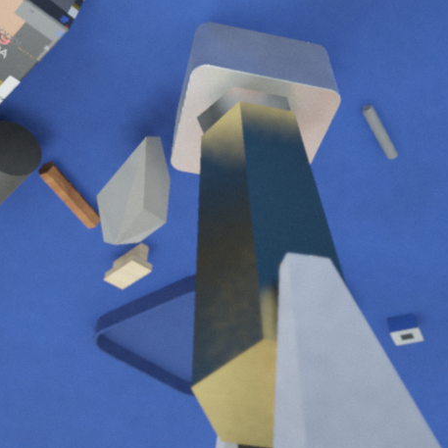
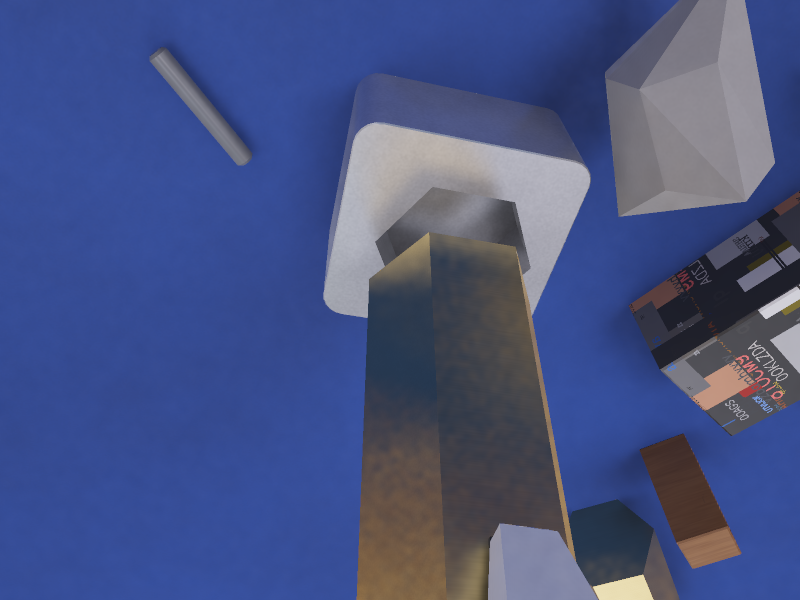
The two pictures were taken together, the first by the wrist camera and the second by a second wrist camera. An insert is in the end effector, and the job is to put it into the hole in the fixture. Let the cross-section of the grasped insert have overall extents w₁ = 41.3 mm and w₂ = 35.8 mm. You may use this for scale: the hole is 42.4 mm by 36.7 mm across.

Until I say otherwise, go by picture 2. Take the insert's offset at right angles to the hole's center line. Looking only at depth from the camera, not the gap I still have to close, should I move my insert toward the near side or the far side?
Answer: Toward the near side.

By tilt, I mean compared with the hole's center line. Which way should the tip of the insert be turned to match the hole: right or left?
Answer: Left

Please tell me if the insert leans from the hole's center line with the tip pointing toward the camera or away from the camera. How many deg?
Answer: toward, 9 degrees

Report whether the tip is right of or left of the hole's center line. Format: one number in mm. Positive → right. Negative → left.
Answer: -2.3

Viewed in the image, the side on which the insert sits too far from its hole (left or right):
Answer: Left
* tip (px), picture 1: [254, 146]
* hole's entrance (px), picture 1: [247, 127]
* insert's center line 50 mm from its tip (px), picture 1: [267, 244]
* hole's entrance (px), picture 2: [454, 255]
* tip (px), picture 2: [451, 291]
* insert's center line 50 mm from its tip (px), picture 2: [464, 476]
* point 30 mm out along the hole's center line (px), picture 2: [467, 329]
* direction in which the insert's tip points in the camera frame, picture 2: [0.00, -0.74, 0.67]
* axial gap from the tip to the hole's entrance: 13.2 mm
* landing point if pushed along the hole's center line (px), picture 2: [446, 261]
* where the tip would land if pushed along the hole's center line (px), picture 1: [252, 123]

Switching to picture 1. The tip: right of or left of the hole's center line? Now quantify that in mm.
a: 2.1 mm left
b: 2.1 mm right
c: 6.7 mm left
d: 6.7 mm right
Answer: b

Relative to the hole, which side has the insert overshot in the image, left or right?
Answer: Right
